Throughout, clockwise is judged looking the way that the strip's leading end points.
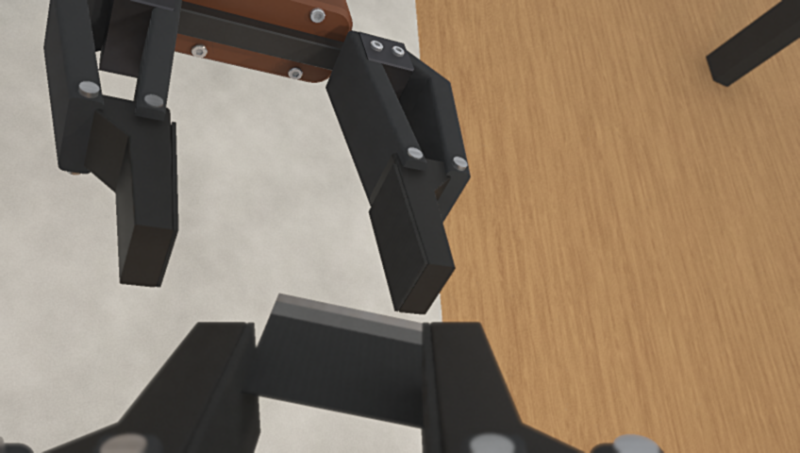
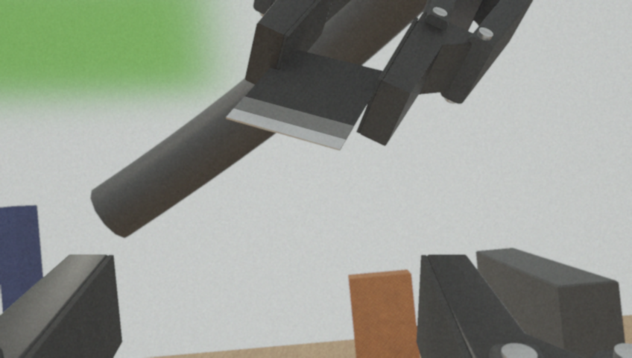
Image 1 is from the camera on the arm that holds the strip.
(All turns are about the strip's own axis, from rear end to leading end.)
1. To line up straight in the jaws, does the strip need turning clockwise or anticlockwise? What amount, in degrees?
anticlockwise, 13 degrees
